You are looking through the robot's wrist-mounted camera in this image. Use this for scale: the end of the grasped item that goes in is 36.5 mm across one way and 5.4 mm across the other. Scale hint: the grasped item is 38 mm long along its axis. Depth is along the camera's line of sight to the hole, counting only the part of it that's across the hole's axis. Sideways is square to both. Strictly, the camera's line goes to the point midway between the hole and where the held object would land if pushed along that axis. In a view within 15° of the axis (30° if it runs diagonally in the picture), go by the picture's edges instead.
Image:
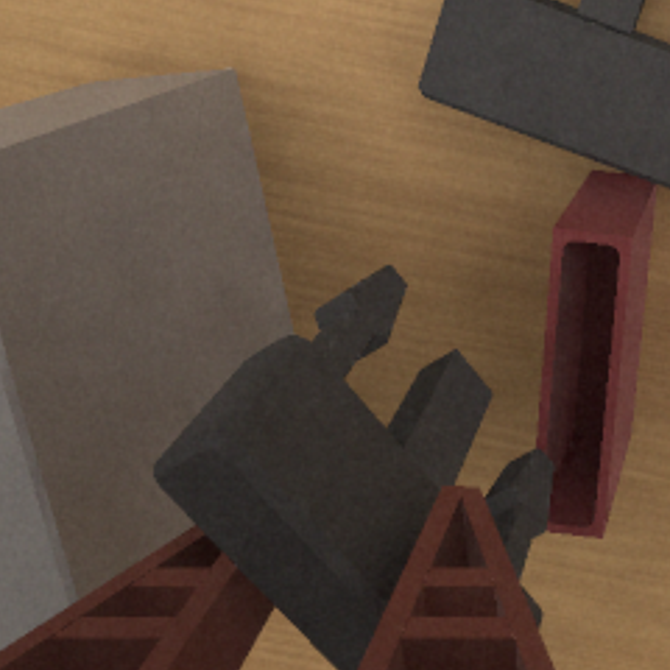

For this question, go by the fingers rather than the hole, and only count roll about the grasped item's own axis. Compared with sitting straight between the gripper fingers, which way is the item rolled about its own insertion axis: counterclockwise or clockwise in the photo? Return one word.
counterclockwise
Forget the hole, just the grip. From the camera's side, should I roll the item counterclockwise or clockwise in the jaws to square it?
clockwise
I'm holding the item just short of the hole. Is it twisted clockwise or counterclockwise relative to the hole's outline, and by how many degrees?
Counterclockwise, 38.8 degrees.
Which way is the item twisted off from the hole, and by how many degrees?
Counterclockwise, 38.8°
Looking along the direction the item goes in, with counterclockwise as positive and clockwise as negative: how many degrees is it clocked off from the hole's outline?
38.8°
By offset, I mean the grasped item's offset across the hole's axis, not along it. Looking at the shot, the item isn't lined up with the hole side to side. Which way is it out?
Left
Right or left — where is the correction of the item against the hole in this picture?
Right
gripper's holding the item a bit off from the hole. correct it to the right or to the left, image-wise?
to the right
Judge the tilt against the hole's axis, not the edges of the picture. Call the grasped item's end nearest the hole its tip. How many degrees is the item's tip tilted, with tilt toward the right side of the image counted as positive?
-3.7°
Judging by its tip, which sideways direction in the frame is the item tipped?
Left
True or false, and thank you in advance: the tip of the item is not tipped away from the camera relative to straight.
True
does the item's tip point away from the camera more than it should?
no
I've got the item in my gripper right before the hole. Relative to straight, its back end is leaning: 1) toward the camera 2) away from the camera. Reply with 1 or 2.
2
